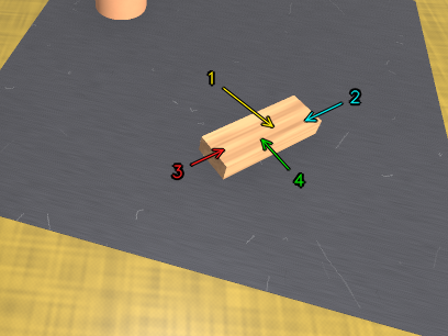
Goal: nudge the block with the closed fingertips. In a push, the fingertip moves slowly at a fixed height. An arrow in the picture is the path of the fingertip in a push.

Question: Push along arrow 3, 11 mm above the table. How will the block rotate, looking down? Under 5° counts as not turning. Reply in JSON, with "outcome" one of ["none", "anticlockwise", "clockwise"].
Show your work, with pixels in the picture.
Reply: The push goes from [191, 164] to [223, 150].
In the picture, it goes mostly right.
The center of mass is at [260, 135].
The push's line passes through the center of mass.
Pushing right, through the center of mass, slides it with almost no turn.
Answer: {"outcome": "none"}
